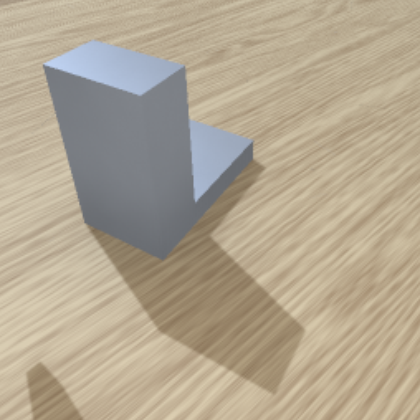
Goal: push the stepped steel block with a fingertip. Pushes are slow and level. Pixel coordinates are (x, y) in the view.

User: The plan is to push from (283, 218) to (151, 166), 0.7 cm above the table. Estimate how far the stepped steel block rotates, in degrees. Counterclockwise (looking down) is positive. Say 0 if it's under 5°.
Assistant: 53

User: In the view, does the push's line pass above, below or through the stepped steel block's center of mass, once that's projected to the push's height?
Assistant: Above it

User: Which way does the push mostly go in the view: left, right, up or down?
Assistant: left
